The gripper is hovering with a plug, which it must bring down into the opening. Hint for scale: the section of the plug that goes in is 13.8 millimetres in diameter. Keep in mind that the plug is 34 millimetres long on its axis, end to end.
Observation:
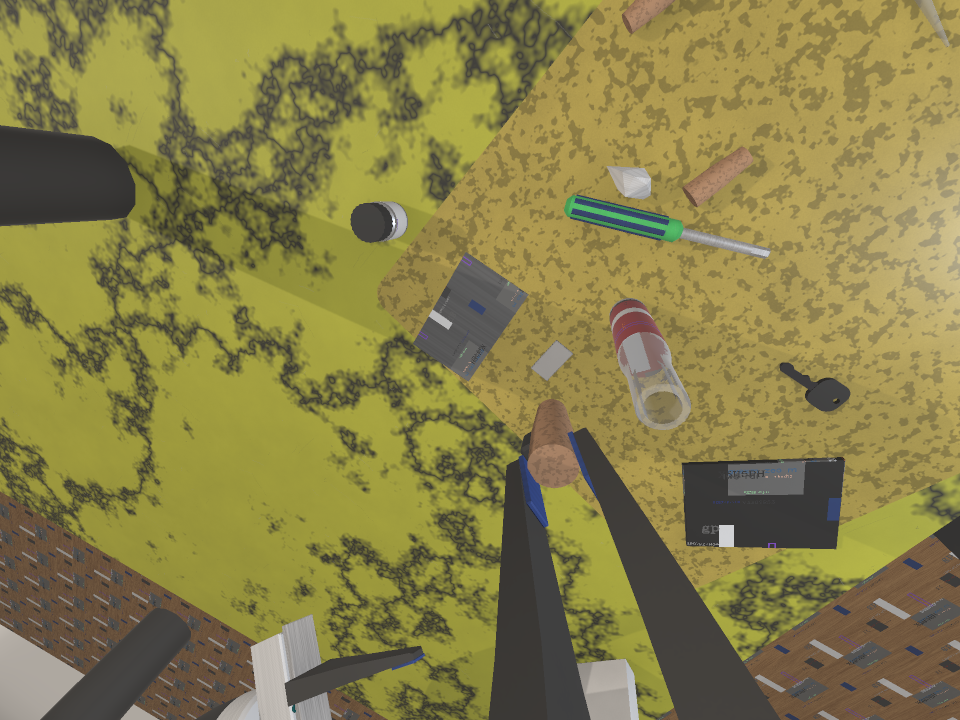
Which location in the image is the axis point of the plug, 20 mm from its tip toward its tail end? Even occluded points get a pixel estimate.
(552, 441)
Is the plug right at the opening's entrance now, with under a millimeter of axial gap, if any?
no
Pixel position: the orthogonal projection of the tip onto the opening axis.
(672, 435)
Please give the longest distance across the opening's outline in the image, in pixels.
40 px
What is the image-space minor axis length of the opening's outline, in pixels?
32 px
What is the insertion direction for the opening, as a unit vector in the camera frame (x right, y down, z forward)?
[0.23, -0.36, 0.90]
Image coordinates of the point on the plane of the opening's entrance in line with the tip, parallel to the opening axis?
(555, 388)
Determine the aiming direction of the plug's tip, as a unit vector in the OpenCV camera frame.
[0.15, -0.34, 0.93]
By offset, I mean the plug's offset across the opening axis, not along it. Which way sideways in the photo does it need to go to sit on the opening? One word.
right
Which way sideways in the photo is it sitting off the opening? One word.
left
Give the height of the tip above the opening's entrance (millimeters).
20 mm
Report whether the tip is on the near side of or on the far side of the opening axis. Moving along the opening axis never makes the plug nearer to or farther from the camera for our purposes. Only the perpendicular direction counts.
near side
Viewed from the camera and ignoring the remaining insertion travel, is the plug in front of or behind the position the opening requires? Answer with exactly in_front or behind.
in_front
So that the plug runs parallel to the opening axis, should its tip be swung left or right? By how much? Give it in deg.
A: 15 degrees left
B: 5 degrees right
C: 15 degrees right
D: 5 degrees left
B
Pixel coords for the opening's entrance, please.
(662, 407)
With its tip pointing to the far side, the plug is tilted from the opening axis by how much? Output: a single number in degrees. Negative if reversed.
1
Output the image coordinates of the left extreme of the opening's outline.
(642, 409)
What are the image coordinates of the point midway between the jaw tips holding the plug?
(552, 455)
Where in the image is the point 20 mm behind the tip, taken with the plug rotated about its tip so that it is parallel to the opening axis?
(547, 442)
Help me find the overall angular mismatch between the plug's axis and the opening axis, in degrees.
5 degrees
